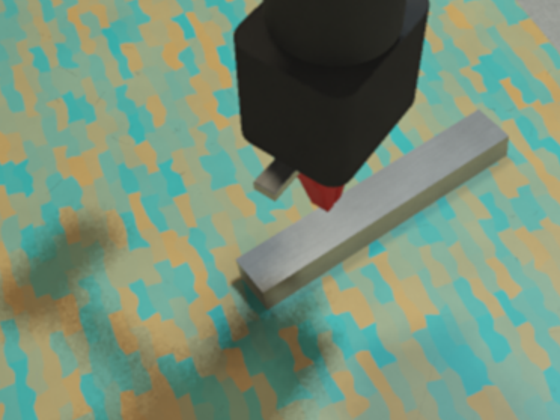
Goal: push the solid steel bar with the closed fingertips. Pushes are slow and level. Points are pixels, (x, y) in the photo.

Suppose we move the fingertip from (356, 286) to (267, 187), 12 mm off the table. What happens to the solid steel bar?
It slides, and turns clockwise by about 40° (seen from above).
